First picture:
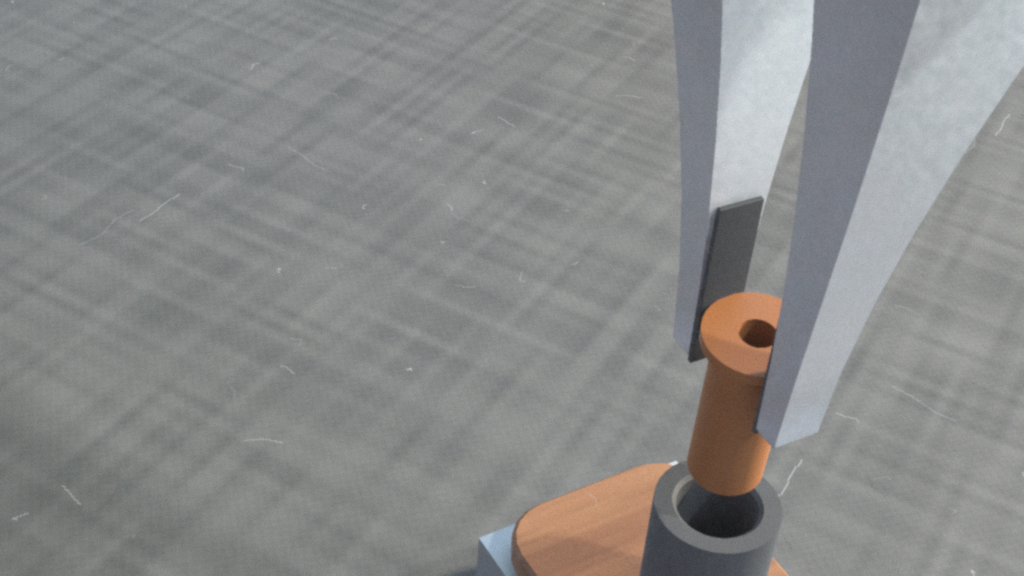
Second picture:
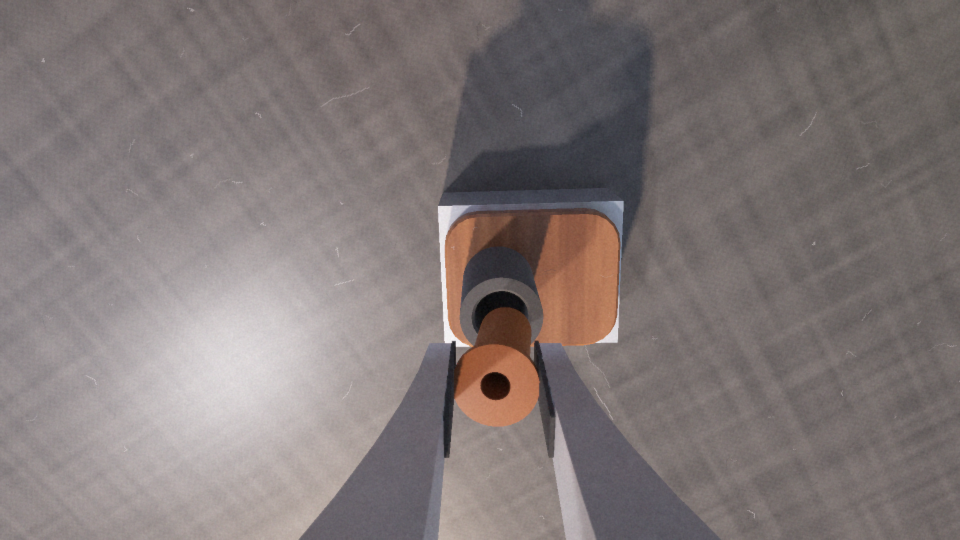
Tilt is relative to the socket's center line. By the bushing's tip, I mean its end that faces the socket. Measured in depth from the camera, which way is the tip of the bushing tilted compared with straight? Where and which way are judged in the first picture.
Away from the camera
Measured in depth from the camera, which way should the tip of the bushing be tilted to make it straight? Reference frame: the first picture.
Toward the camera
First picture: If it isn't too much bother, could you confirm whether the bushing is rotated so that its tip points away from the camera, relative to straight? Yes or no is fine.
Yes
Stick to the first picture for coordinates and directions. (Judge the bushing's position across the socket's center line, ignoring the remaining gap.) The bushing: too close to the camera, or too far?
Too far
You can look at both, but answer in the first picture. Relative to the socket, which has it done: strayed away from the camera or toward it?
away
